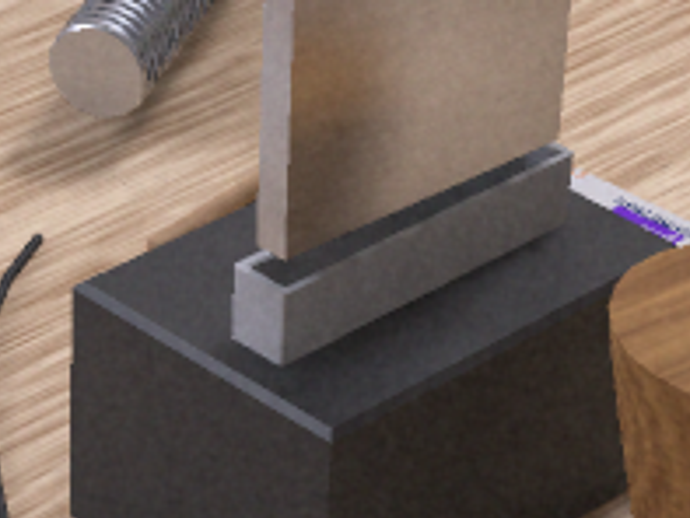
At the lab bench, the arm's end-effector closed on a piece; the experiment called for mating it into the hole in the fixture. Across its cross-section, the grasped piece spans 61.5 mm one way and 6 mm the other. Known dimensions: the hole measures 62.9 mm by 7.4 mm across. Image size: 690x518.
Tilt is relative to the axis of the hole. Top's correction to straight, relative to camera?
2° toward the camera.

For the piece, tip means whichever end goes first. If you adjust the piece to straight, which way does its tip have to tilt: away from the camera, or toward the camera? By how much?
Away from the camera, 2 degrees
